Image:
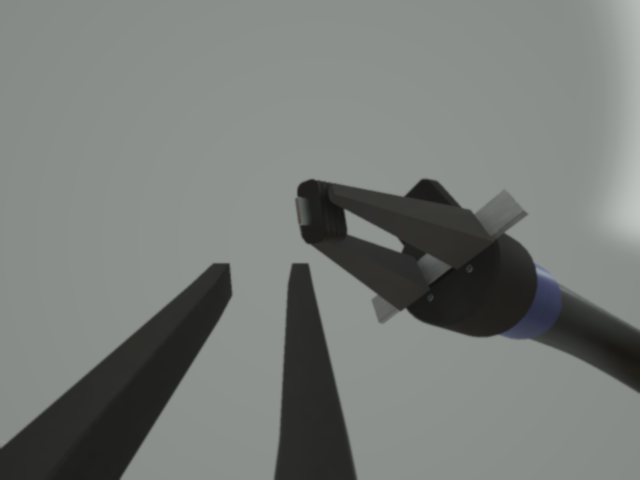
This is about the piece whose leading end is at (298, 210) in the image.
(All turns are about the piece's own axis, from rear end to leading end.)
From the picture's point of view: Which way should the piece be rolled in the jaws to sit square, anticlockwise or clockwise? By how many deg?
30° anticlockwise
